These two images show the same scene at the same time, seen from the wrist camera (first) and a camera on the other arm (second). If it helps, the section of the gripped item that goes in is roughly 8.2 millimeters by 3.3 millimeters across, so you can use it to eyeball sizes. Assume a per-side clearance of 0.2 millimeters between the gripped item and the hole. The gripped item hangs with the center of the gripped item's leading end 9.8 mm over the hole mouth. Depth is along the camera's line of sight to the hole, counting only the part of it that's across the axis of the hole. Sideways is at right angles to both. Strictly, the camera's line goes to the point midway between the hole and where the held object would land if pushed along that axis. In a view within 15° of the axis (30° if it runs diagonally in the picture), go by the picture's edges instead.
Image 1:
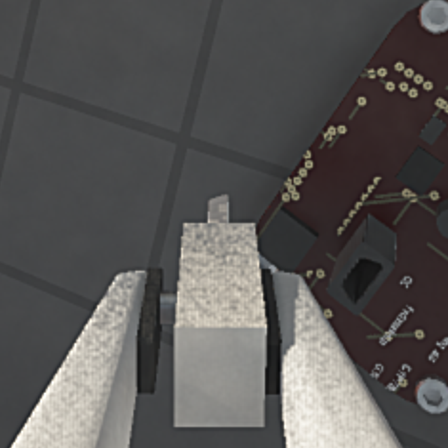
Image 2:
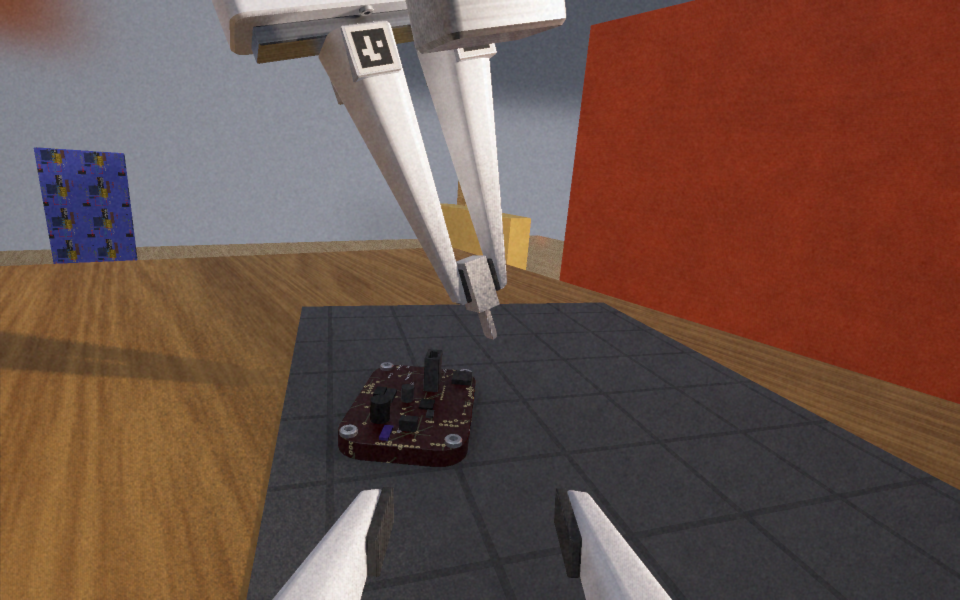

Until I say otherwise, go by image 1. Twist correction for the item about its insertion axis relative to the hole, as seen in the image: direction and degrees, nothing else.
clockwise 31°

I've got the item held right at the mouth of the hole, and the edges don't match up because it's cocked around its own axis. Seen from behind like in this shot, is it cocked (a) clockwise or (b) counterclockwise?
b

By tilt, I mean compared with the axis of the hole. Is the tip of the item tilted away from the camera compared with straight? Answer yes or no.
no

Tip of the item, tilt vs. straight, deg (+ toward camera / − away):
3°

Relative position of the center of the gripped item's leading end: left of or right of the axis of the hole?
Left

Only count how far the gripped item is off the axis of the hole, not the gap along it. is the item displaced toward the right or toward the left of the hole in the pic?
toward the left

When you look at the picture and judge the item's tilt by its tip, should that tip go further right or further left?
The tip should go further right.

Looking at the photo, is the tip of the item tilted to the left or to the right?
To the left.
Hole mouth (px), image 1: (360, 278)
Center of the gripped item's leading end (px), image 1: (217, 212)
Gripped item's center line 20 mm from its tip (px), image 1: (218, 284)
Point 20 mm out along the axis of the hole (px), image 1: (349, 332)
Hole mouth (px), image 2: (433, 354)
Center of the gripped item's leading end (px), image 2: (492, 337)
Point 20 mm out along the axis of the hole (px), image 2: (435, 313)
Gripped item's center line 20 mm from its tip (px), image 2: (479, 296)
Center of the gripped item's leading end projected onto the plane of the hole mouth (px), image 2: (490, 357)
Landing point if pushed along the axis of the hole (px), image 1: (233, 197)

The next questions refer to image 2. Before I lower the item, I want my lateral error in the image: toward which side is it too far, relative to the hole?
The right.

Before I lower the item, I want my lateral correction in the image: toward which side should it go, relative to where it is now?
The left.
